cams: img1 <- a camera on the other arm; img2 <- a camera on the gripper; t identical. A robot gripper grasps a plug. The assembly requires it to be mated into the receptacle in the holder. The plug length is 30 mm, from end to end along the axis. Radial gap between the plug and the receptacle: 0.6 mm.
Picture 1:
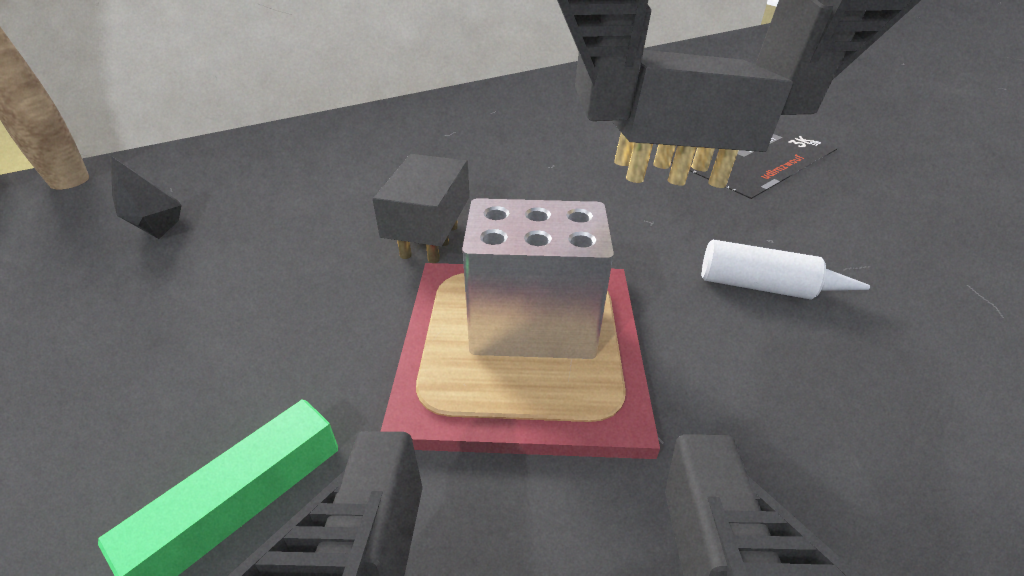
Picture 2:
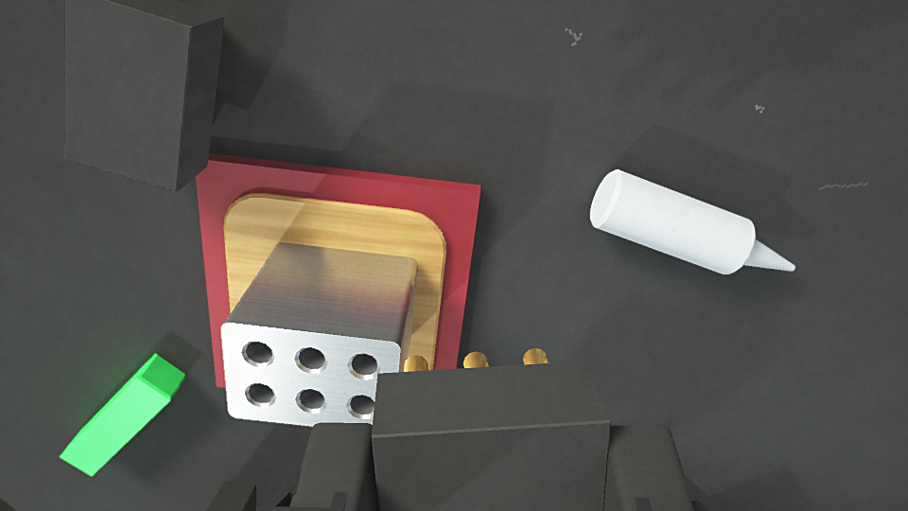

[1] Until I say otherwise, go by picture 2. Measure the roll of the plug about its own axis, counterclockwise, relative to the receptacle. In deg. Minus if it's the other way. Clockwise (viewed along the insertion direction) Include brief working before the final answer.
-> Across its leading end, its midline runs from (409, 391) to (541, 383)
Matched to the receptacle, that would run from (409, 383) to (541, 390)
So it's rolled about 8° counterclockwise
Answer: 8
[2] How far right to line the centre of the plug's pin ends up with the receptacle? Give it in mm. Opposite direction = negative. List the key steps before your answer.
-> Leading end at (476, 387), receptacle at (311, 381)
Gap along the axis ≈ 10.5 mm
Pushed straight in, it lands at (476, 355)
Its miss has a component of 156.5 px right
Scale that way ≈ 4.45 px/mm
Offset = 156.5 / 4.45 = 35.2 mm
Answer: -35.2
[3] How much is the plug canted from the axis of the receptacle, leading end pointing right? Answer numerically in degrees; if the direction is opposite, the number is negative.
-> -5
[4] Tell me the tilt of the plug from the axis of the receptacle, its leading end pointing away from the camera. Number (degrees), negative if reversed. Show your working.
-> Leading end at (476, 387)
20 mm back along its center line: (486, 452)
If it were straight, that would be at (474, 461)
The difference has a component of 10.7 px toward the camera
At about 4.21 px/mm, that's 10.7 / 4.21 = 2.5 mm
Its back end leans asin(2.5 / 20) = 7° that way, so its leading end points away from the camera
Answer: 7
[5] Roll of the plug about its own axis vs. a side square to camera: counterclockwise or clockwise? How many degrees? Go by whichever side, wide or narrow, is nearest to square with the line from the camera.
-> clockwise, 7 degrees
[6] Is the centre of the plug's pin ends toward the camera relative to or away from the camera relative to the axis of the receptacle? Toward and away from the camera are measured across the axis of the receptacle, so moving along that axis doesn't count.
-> toward
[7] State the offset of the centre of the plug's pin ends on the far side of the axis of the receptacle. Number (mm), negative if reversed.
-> -16.6
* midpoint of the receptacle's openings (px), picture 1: (537, 225)
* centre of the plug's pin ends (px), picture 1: (668, 173)
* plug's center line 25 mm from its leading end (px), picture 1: (694, 81)
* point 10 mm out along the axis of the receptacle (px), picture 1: (539, 194)
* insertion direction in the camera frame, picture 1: [-0.01, 0.76, 0.65]
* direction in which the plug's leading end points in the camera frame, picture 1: [-0.11, 0.83, 0.55]
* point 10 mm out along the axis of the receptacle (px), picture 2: (299, 411)
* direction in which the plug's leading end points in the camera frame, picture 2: [-0.06, -0.37, 0.93]
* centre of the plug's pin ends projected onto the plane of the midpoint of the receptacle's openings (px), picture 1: (661, 205)
